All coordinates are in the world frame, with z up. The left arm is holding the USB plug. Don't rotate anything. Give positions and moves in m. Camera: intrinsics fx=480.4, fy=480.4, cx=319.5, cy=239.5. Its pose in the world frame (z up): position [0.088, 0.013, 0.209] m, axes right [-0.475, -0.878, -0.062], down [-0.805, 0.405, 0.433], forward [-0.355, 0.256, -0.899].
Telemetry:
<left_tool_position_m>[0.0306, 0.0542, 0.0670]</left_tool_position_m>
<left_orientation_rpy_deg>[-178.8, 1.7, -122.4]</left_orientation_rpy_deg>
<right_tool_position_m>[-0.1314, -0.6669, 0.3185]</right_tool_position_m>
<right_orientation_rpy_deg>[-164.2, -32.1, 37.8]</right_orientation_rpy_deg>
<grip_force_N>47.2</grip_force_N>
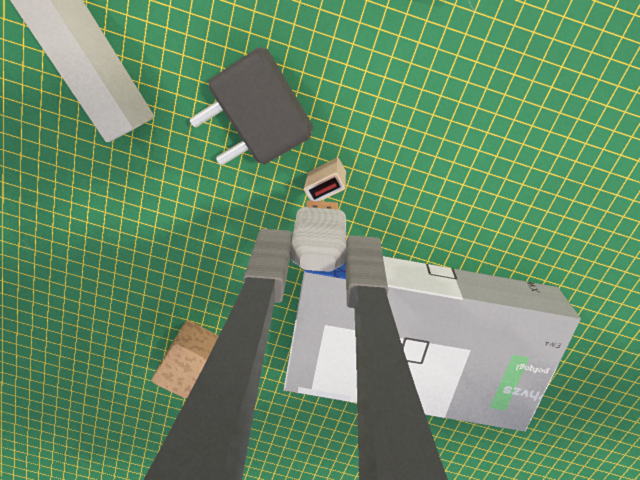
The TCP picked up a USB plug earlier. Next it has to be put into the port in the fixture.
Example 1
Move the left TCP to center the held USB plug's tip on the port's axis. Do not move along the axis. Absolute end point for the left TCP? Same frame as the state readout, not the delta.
[0.0326, 0.0529, 0.0670]
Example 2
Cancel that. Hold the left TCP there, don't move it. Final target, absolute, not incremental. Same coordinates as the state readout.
[0.0306, 0.0542, 0.0670]
